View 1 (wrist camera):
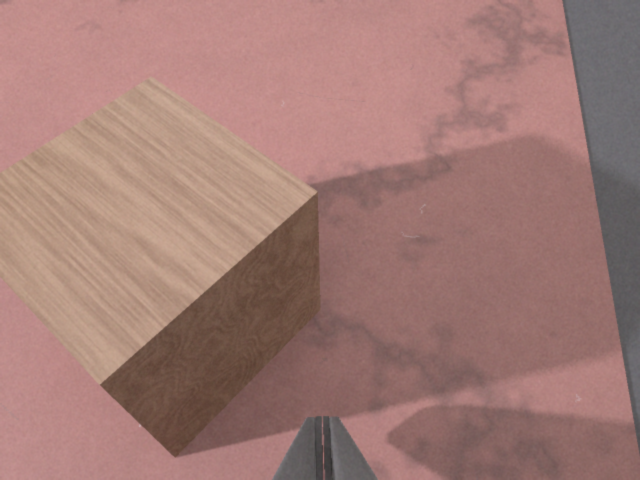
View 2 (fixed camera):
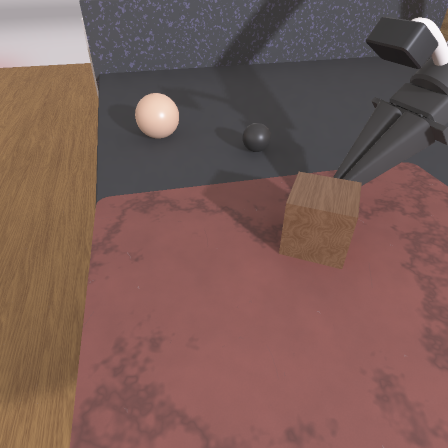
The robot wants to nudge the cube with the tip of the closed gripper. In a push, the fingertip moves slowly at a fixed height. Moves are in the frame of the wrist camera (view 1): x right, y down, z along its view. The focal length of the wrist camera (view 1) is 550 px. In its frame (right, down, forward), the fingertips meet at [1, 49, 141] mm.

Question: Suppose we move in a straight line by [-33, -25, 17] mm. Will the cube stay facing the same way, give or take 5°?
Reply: Yes.

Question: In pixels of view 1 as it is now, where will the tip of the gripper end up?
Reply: [207, 324]
